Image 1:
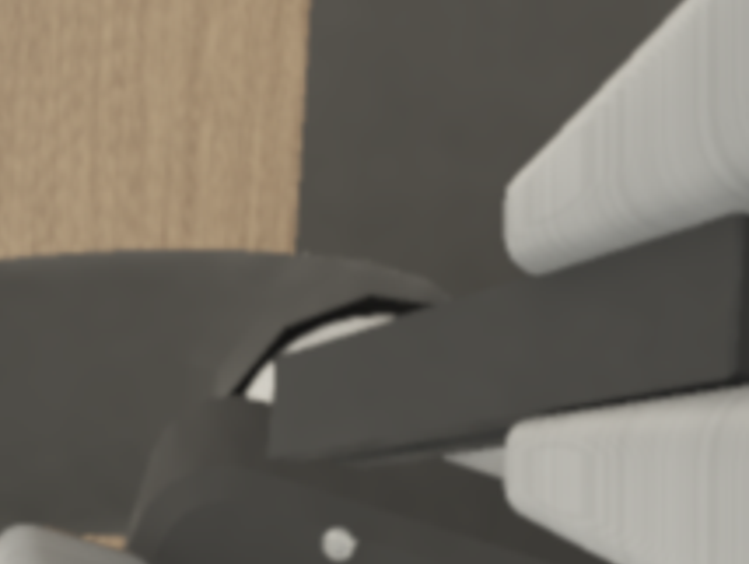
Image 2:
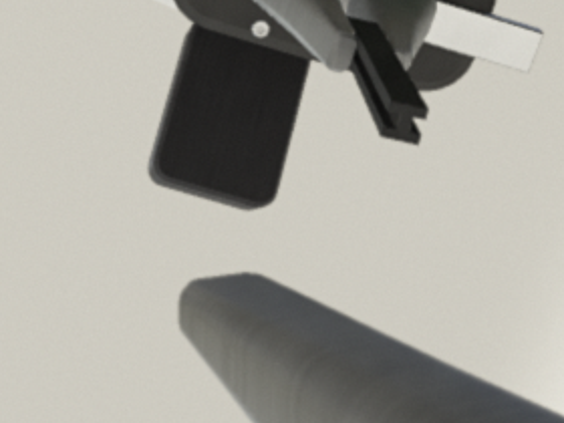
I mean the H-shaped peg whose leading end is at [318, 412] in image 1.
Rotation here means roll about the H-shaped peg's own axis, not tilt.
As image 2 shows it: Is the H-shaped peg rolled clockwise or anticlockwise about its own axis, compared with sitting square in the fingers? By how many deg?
anticlockwise, 4°
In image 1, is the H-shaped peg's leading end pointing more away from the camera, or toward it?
away
